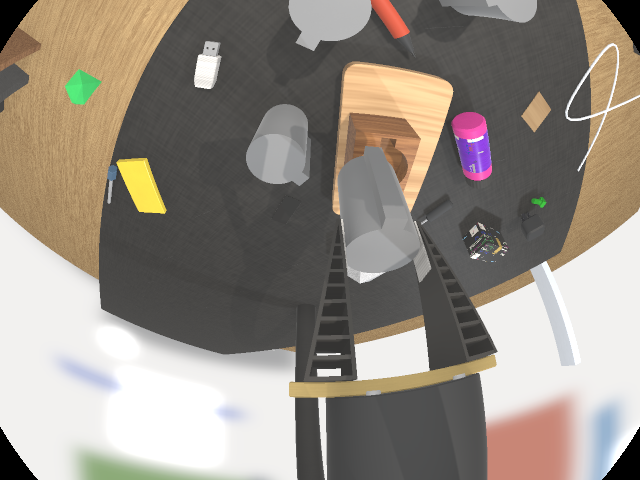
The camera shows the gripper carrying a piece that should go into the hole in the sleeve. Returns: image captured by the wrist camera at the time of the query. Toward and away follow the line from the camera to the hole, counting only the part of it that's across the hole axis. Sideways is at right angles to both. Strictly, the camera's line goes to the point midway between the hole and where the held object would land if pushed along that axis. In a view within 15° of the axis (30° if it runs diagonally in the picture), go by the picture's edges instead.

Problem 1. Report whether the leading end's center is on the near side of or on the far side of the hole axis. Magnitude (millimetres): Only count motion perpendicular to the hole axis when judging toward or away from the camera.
Near side, 7 mm

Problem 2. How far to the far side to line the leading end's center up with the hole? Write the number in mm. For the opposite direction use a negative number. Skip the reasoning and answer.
7
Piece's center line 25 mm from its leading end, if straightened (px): (372, 204)
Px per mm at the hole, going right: 1.3
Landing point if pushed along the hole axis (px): (363, 168)

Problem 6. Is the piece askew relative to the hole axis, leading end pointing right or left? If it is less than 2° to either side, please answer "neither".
neither
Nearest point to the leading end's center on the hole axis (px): (386, 181)
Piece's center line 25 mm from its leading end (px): (372, 204)
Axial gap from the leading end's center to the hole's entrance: 15 mm
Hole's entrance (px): (381, 170)
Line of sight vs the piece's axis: 39°
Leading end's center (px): (366, 180)
